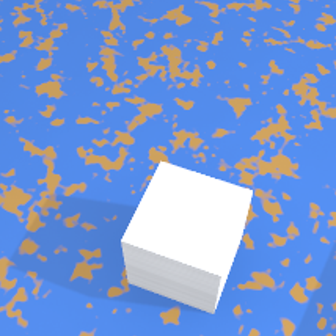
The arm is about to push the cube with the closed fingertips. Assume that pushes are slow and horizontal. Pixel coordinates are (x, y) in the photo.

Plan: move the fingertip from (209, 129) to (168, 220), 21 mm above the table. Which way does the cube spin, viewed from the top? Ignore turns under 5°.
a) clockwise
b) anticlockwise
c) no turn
b
